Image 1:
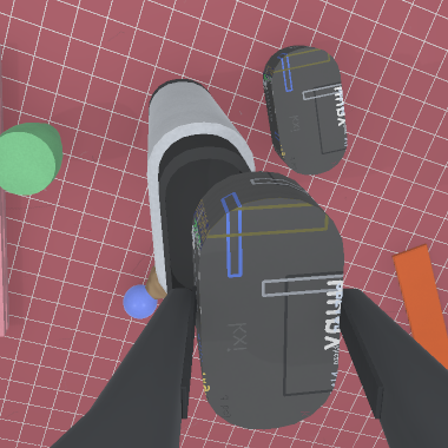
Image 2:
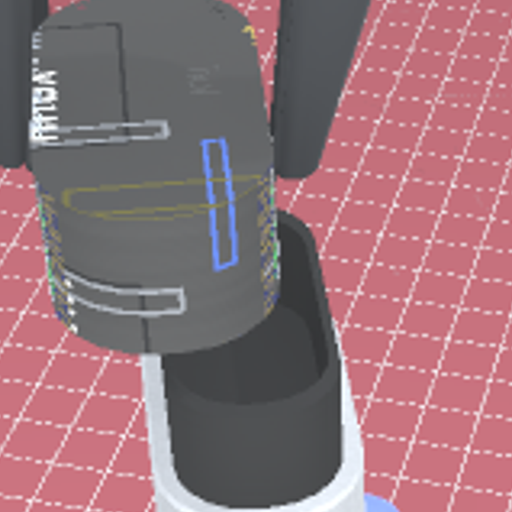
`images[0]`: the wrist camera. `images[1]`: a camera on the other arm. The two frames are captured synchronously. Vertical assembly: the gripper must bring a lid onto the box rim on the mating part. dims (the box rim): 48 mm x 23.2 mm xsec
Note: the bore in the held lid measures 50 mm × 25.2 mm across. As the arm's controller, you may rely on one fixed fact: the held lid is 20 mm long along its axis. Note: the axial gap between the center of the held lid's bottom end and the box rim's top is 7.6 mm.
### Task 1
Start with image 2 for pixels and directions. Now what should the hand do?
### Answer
Shift the lid 10 mm right and 7 mm closer to the camera. Then slide it straight on.
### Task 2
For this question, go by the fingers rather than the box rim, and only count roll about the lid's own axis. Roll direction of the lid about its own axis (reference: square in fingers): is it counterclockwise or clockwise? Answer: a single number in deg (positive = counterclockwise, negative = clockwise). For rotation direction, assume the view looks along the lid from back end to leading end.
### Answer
1
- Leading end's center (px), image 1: (255, 279)
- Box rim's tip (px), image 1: (209, 241)
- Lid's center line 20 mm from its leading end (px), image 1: (271, 322)
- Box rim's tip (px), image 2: (242, 304)
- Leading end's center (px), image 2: (160, 230)
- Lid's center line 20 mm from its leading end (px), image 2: (147, 96)
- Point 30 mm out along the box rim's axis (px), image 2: (229, 105)
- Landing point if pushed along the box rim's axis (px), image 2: (165, 277)
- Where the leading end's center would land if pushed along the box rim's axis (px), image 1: (249, 266)
